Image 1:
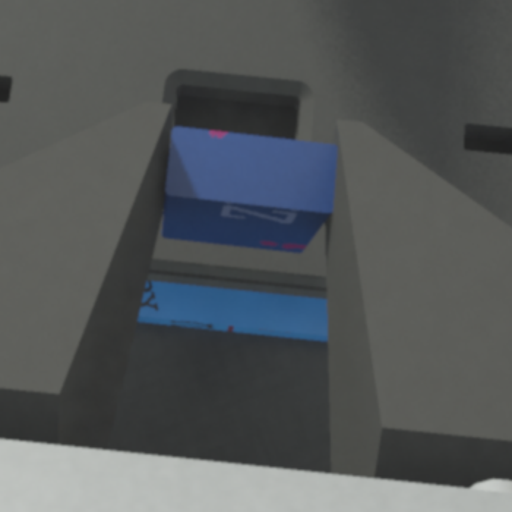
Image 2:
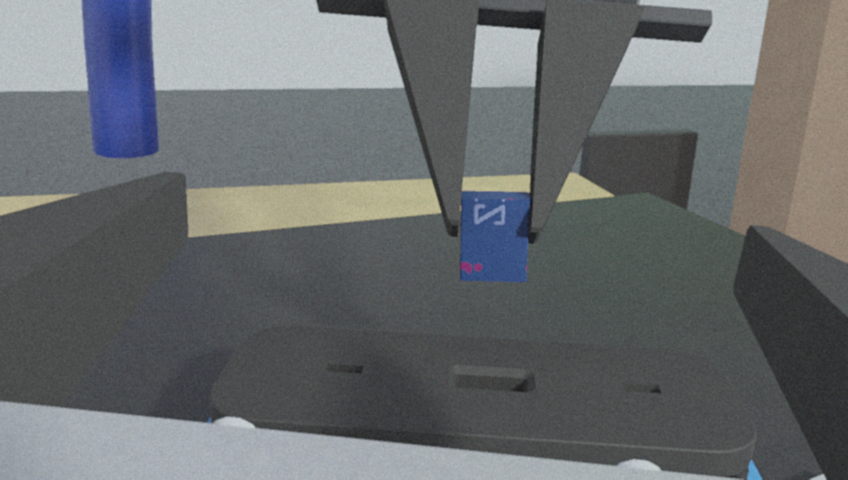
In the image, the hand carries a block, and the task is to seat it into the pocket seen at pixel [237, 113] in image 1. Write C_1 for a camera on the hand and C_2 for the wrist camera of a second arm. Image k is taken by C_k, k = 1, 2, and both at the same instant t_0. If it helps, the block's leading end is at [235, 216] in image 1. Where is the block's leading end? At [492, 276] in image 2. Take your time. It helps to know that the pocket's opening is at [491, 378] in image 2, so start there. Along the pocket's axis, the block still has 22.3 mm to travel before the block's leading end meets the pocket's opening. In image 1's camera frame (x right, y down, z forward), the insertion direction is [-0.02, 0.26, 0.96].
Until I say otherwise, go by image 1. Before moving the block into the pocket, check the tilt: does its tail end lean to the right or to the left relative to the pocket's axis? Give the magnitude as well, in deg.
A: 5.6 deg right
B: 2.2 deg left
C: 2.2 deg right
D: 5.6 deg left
C
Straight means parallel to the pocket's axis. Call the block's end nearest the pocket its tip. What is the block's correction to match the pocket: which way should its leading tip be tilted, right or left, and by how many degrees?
Right, 2.2 degrees
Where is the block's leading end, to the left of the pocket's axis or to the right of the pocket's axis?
Left
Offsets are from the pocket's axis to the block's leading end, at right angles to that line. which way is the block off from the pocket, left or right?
left
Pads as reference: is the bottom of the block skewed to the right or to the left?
Left
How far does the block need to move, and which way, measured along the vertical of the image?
22.3 mm toward the top
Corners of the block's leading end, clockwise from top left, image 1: [167, 179], [308, 195], [303, 253], [161, 238]
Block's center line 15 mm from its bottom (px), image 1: [244, 191]
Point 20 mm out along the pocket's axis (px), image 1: [242, 70]
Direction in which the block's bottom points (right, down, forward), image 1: [-0.05, 0.26, 0.96]
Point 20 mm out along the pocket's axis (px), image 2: [496, 314]
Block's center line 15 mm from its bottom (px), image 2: [494, 229]
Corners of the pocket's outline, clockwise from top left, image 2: [456, 367], [527, 372], [529, 388], [455, 383]
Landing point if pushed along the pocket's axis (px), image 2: [488, 342]
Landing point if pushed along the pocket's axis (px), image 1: [229, 247]
